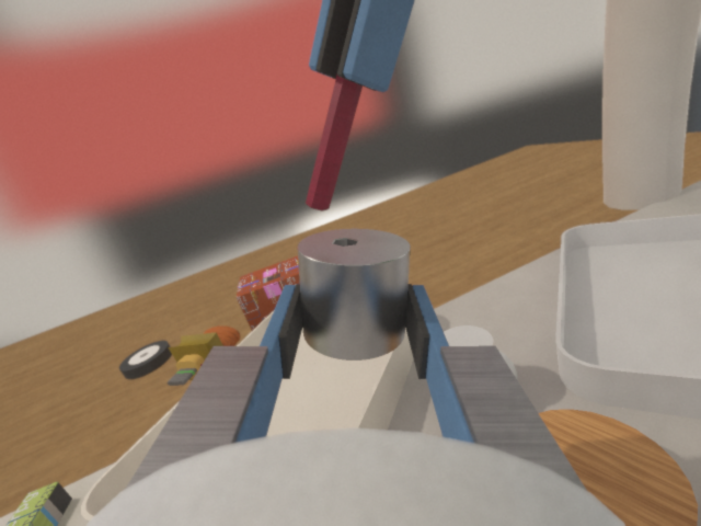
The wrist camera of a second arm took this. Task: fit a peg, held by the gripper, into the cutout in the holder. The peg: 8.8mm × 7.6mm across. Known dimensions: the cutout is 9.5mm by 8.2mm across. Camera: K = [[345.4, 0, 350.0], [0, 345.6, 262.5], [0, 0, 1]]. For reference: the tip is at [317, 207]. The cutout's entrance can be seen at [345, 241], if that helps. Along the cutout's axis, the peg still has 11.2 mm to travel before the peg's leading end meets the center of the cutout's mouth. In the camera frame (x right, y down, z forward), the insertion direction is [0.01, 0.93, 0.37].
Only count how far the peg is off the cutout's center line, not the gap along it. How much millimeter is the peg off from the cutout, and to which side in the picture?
9.9 mm to the left

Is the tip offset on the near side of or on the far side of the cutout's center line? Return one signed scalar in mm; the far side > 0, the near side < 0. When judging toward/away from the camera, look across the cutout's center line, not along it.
6.8

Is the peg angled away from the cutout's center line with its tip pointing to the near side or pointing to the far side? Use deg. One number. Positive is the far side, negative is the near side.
3

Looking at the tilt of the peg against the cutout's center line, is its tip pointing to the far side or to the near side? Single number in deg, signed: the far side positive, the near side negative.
3

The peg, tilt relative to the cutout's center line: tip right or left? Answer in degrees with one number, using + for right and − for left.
-16

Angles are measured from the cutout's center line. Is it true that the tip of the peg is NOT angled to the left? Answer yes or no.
no

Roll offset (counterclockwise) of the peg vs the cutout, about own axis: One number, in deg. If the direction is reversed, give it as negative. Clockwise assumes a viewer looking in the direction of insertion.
-17

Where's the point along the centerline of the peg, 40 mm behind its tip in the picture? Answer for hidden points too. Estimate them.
[347, 89]

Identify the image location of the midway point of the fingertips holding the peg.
[346, 81]

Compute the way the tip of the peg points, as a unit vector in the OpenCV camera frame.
[-0.28, 0.88, 0.38]

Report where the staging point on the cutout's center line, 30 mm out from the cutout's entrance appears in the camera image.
[344, 154]

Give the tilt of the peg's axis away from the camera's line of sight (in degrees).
75°

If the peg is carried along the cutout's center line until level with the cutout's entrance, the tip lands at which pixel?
[318, 236]

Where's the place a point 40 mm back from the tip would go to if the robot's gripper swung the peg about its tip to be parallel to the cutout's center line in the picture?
[311, 84]

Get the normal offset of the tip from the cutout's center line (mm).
12.0 mm
